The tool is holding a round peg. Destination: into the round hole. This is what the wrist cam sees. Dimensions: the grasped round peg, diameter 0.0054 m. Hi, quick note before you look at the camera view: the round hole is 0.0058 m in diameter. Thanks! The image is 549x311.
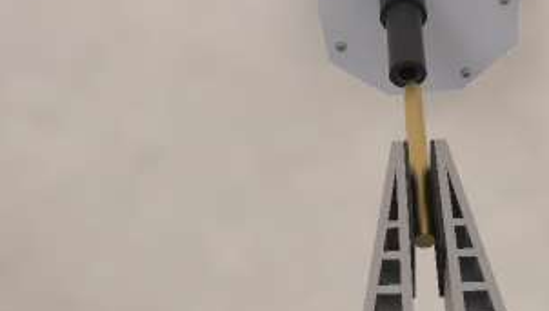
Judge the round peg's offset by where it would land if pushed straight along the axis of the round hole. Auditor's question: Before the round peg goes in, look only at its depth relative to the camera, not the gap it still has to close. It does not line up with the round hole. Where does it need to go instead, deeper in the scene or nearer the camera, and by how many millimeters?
Nearer the camera, 1.7 mm
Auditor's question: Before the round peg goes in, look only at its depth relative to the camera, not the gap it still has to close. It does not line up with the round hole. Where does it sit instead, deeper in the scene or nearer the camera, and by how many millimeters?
Deeper in the scene, 1.7 mm
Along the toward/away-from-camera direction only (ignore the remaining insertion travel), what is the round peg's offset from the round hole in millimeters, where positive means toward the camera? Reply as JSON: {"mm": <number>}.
{"mm": -1.7}
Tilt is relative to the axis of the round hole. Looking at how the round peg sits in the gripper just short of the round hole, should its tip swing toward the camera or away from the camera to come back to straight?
Its tip should swing 9.0° toward the camera.
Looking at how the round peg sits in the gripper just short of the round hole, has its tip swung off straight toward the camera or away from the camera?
Its tip has swung 9.0° away from the camera.
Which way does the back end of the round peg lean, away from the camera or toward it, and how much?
Toward the camera, 9.0 degrees.
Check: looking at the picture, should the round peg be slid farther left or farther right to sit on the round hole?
Farther left
